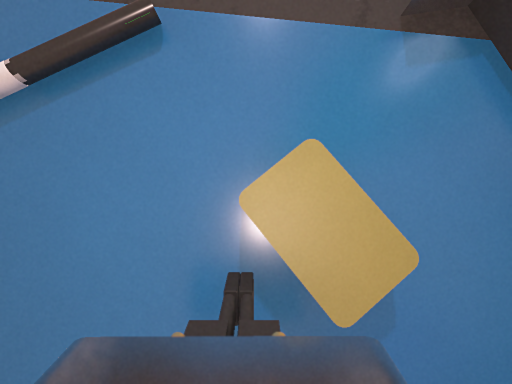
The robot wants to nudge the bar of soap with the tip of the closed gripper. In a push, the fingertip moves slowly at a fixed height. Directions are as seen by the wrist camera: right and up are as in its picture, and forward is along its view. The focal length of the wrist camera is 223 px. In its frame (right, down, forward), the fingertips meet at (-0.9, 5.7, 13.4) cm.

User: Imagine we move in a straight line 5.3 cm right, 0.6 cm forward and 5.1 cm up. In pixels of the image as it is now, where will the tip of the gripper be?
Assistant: (326, 201)

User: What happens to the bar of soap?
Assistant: It slides, and turns clockwise by about 40° (seen from above).

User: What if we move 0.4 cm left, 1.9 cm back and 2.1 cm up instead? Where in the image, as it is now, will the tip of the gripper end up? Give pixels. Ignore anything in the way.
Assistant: (230, 263)
